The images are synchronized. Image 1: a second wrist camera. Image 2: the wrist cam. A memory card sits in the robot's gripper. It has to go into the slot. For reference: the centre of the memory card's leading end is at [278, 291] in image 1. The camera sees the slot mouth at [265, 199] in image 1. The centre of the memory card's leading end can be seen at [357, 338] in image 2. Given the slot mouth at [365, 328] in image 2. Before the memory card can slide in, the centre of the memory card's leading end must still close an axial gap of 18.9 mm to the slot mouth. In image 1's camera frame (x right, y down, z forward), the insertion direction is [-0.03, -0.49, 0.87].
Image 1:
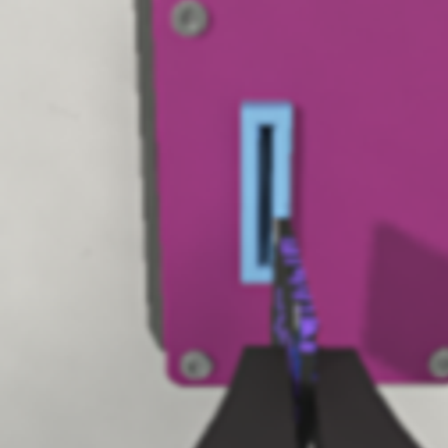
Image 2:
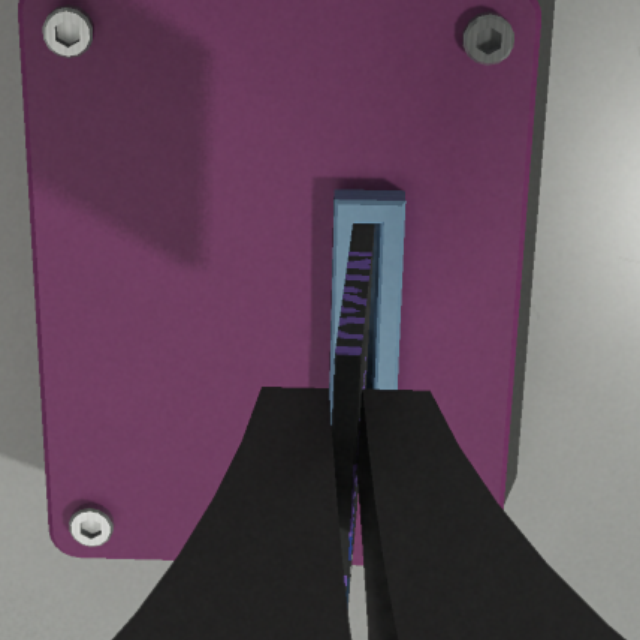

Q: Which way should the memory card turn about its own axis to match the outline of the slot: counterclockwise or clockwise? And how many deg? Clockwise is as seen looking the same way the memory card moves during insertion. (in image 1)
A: counterclockwise, 1 degree
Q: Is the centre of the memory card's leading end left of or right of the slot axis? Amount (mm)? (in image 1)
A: right, 0.2 mm
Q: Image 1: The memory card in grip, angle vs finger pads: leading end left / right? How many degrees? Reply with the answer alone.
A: left, 5 degrees
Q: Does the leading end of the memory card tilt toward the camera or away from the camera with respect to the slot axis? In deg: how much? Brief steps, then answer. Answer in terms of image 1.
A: If it were straight, the memory card would be seen about 26° from end-on
It's seen about 28° from end-on
Its rear end leans 28 - 26 = 2° away from the camera, so its leading end points toward the camera
So: toward, 2 degrees
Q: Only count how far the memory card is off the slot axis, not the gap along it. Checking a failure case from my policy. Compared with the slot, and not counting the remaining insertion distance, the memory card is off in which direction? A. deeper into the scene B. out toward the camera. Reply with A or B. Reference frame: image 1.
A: A
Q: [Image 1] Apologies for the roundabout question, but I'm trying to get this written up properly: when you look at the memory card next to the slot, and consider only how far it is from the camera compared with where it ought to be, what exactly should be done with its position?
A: Move it closer to the camera
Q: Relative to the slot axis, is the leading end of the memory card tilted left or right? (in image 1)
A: left
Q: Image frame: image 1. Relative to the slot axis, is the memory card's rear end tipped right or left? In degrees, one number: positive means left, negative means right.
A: -3
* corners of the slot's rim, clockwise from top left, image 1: [258, 125], [274, 125], [272, 268], [257, 268]
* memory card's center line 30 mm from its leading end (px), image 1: [302, 399]
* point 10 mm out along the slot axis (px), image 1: [268, 223]
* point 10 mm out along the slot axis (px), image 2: [366, 366]
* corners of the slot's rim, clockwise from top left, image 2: [357, 224], [380, 224], [373, 426], [351, 426]
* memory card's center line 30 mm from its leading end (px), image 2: [342, 476]
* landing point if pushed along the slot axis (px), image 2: [357, 267]
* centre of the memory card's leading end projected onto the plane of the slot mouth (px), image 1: [272, 240]
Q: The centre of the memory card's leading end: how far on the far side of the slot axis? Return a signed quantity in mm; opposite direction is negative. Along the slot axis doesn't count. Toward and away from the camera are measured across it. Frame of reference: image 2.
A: -7.3
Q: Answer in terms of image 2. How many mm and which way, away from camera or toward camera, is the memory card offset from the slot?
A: 7.3 mm toward the camera.
